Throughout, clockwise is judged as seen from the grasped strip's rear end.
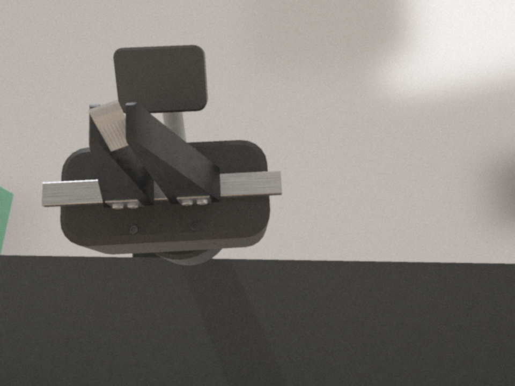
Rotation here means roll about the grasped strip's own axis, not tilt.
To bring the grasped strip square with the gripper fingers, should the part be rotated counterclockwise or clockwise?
counterclockwise
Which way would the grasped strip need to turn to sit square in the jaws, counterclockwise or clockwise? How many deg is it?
counterclockwise, 20 degrees
